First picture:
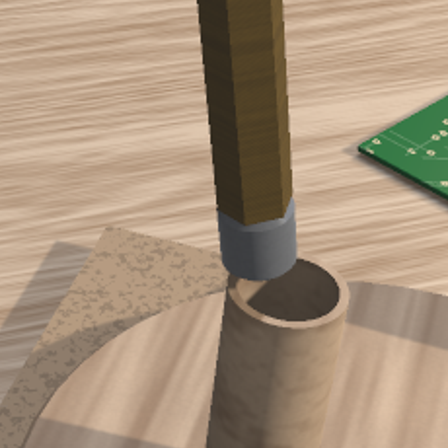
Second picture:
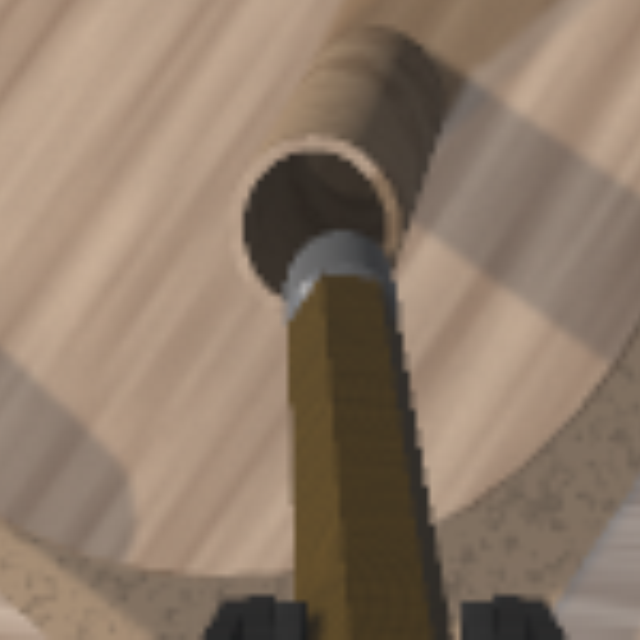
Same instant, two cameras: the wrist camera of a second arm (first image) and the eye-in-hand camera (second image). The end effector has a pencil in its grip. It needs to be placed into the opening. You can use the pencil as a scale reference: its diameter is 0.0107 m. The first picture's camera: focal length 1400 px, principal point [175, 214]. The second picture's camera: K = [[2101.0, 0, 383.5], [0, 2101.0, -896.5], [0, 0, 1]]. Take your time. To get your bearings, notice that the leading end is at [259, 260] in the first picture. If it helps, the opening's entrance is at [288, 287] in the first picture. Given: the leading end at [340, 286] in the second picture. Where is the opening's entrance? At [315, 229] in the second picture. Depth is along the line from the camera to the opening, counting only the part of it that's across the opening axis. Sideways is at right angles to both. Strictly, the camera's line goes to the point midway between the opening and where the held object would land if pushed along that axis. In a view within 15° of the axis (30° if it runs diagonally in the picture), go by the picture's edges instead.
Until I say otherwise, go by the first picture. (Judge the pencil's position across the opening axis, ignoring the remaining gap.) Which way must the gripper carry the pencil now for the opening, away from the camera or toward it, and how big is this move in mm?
Toward the camera, 2.7 mm.
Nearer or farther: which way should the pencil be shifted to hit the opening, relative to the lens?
Nearer
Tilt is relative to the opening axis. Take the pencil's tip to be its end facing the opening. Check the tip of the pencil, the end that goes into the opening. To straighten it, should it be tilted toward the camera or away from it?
Toward the camera
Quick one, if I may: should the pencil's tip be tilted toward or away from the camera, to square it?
Toward
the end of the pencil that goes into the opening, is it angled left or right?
right
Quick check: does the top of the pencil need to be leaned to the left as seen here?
No.
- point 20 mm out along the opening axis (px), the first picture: [307, 169]
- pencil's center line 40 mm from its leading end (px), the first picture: [241, 16]
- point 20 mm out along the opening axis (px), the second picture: [279, 305]
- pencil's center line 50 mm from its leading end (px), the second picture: [365, 538]
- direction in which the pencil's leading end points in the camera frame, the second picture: [-0.06, 0.18, 0.98]
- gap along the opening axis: 1.9 mm
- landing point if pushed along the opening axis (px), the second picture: [343, 279]
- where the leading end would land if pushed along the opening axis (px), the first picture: [258, 271]
